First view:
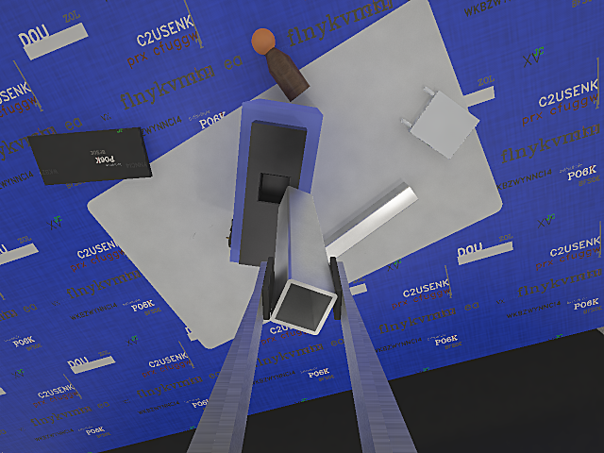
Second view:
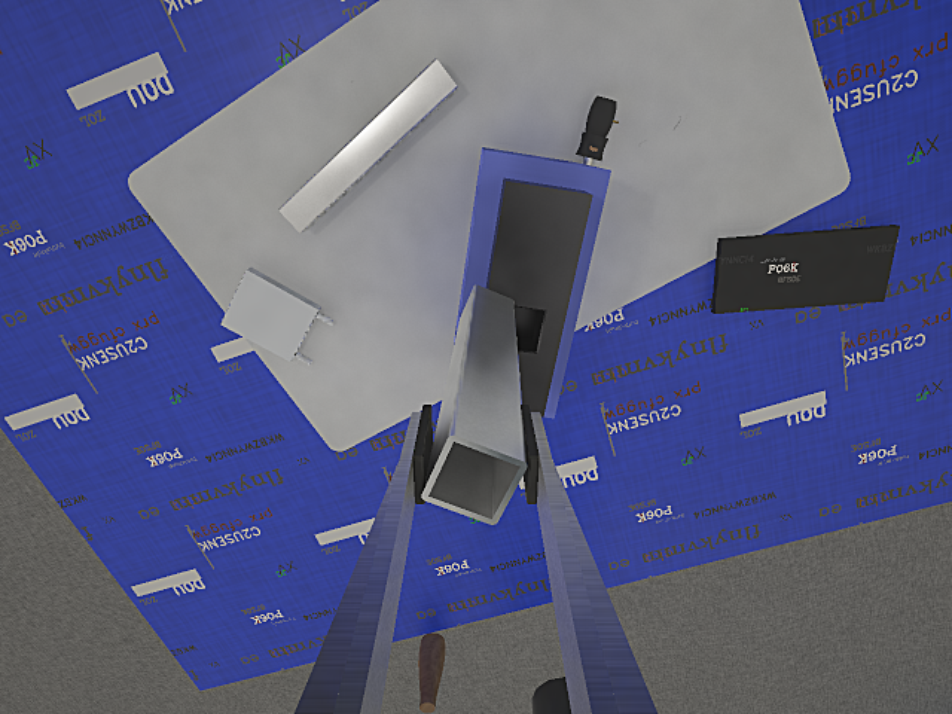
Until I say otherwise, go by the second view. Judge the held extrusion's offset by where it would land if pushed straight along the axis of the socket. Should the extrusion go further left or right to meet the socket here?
right

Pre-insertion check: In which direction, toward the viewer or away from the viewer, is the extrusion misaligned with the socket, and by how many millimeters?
Toward the viewer, 12 mm

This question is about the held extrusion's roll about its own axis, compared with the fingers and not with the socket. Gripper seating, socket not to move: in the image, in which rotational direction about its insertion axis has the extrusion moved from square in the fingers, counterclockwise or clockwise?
Clockwise

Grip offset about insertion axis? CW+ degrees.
+22.5°

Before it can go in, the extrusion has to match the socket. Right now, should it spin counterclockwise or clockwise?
counterclockwise

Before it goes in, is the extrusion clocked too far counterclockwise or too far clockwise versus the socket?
clockwise

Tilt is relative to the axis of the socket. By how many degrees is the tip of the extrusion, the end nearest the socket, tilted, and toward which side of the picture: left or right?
2.4° to the right

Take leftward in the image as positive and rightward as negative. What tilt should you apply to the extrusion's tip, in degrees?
2.4°
